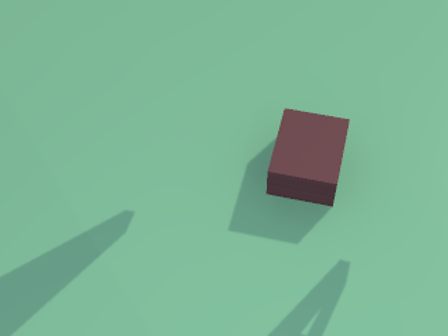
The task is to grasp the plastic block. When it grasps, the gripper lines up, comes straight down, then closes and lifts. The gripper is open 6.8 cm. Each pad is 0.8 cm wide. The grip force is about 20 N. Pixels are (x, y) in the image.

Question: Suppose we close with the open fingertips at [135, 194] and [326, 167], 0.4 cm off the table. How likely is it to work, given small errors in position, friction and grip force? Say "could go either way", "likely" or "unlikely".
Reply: unlikely
